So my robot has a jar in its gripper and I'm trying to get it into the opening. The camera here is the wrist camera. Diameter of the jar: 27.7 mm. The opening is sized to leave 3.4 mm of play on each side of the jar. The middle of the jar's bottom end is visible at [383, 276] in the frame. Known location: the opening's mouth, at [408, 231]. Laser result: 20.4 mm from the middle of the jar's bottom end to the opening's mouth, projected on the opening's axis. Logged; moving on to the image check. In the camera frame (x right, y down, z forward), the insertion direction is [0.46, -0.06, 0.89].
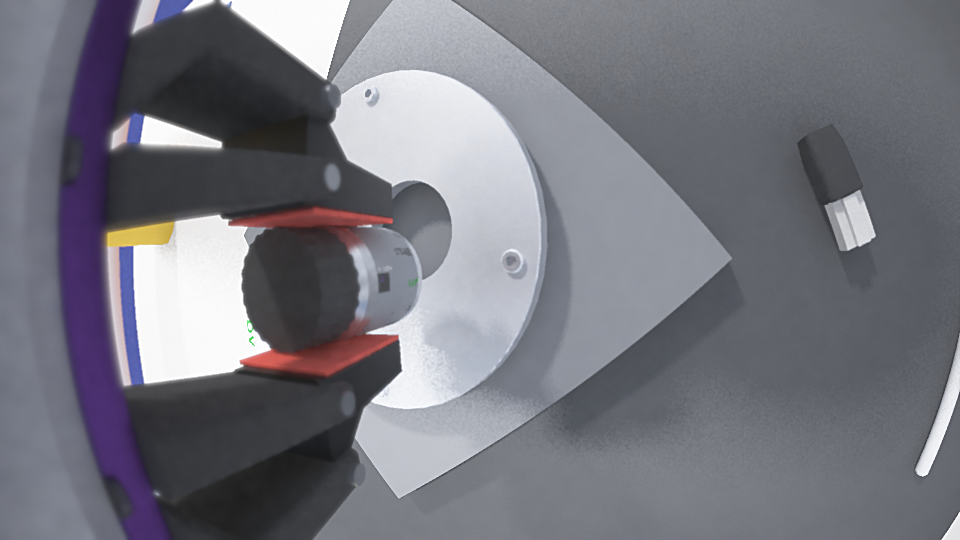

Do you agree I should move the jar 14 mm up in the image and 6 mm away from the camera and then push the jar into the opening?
No. Tilt the jar's back end 7 deg away from the camera, pivoting on its leading end. Then make that move, and guide it straight in.
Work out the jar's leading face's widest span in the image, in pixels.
82 px
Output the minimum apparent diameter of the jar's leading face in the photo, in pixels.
67 px
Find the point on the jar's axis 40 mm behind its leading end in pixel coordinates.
[278, 290]
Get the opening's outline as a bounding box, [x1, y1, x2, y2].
[371, 180, 451, 282]
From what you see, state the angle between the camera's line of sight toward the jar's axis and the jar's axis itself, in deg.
34 deg
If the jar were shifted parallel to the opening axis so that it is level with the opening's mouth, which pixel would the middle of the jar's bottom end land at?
[424, 271]
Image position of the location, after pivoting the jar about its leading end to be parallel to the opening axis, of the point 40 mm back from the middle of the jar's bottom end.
[264, 289]
